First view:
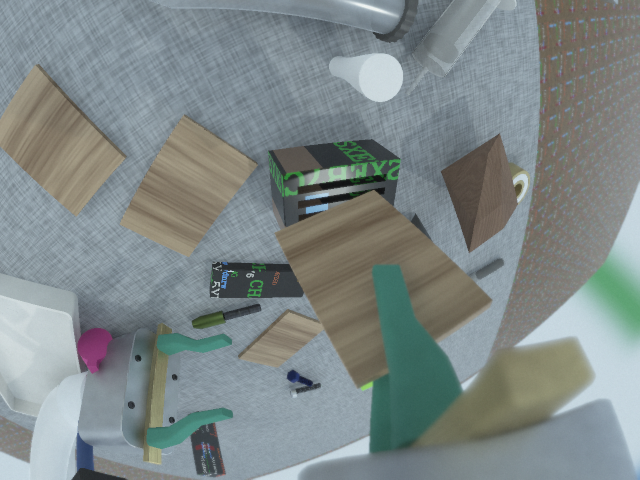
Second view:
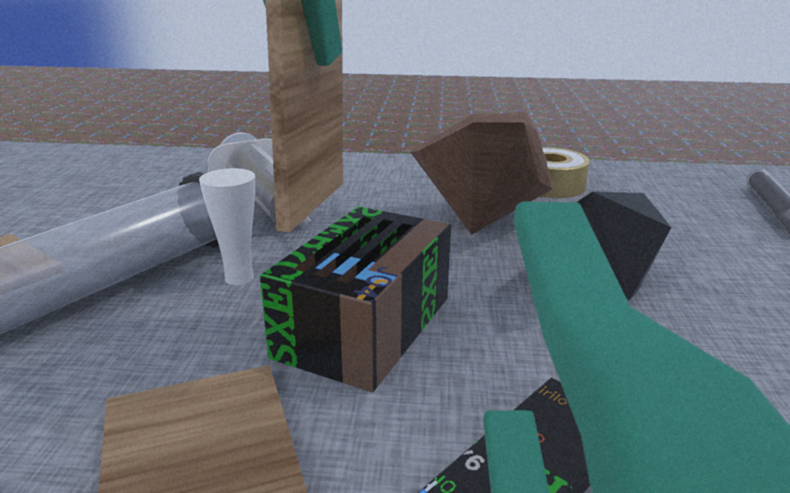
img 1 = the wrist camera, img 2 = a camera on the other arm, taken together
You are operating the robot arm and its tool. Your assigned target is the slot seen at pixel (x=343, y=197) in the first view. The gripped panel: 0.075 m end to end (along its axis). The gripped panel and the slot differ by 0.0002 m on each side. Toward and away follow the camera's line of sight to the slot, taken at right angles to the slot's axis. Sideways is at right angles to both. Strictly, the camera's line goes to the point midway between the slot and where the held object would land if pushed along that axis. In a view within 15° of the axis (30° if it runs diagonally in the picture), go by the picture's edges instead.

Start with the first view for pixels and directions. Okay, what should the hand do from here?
Tilt the gripped panel's rear end 3 degrees to the left, pivoting on its tip. Twist it 13 degrees clockwise, as seen from its rear end. Shift the gripped panel 11.3 mm to the right and 14.5 mm further from the camera. Then slide it straight in.
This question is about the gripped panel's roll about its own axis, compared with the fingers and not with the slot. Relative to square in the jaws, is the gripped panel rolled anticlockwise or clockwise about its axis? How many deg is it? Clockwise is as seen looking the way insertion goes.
Anticlockwise, 13 degrees
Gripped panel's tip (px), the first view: (326, 213)
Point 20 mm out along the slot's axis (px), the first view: (360, 217)
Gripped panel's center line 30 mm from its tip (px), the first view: (359, 253)
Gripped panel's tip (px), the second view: (313, 205)
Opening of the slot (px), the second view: (357, 245)
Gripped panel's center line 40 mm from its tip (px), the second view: (310, 76)
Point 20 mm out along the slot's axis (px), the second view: (356, 192)
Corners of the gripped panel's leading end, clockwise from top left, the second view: (276, 231), (332, 183), (343, 184), (290, 232)
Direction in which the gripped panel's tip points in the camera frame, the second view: [-0.03, 0.92, 0.38]
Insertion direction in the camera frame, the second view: [-0.01, 0.90, 0.44]
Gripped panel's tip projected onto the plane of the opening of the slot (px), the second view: (316, 262)
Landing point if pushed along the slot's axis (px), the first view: (312, 192)
